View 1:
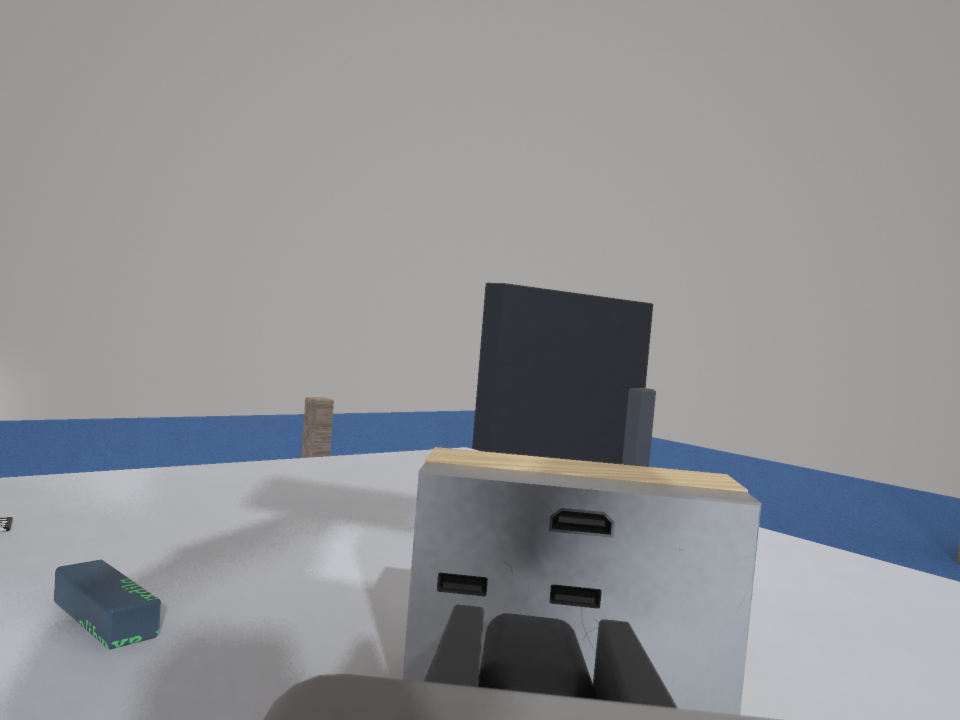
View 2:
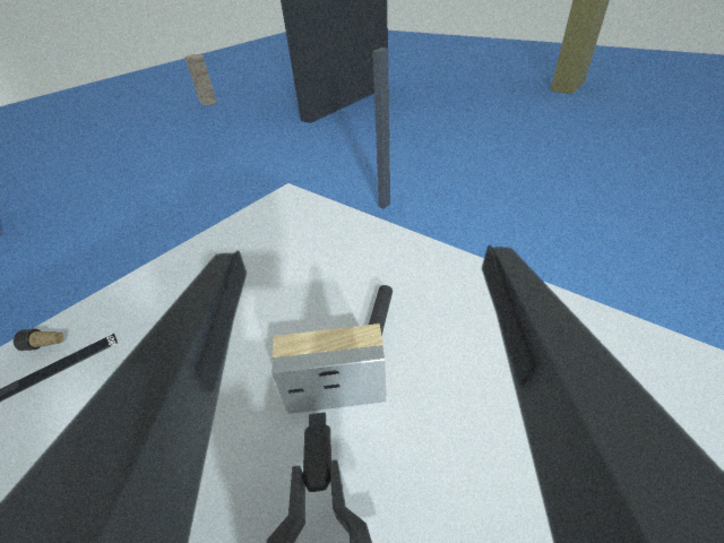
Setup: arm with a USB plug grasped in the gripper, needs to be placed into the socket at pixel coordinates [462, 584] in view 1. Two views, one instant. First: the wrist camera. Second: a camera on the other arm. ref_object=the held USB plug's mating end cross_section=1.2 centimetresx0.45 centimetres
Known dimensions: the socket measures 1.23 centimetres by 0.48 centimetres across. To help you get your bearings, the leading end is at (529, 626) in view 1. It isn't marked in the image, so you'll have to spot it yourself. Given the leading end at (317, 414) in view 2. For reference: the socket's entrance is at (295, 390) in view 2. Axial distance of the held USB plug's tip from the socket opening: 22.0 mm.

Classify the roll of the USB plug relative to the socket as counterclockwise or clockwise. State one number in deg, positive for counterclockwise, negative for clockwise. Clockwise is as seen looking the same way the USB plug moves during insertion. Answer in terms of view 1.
0
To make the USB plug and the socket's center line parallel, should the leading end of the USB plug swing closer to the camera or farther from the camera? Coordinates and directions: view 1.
closer
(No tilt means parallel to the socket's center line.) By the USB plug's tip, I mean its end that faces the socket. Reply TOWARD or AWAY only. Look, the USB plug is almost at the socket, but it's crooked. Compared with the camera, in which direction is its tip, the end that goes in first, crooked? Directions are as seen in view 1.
AWAY
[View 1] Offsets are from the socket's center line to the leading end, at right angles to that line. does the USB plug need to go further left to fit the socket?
yes
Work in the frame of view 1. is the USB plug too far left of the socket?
no
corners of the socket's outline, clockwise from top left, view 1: (438, 572), (487, 577), (486, 596), (436, 591)
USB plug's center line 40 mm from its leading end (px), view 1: (534, 683)
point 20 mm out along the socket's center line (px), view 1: (453, 616)
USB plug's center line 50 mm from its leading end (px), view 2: (317, 483)
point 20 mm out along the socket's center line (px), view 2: (295, 415)
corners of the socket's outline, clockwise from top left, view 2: (287, 390), (303, 388), (304, 391), (288, 393)
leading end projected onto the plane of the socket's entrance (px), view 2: (317, 388)
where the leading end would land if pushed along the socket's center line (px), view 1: (529, 590)
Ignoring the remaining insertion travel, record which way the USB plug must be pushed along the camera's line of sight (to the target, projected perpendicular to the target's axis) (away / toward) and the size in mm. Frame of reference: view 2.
Away, 3 mm
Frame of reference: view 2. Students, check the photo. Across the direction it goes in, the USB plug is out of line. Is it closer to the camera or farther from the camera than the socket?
Closer
